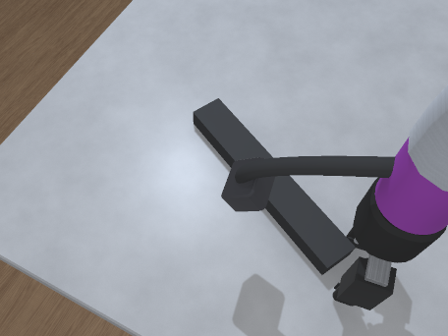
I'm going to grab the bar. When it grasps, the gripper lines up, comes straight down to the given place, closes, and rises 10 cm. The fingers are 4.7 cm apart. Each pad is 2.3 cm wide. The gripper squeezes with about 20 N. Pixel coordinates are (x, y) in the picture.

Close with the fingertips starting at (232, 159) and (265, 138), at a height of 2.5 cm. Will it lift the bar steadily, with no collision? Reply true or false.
false
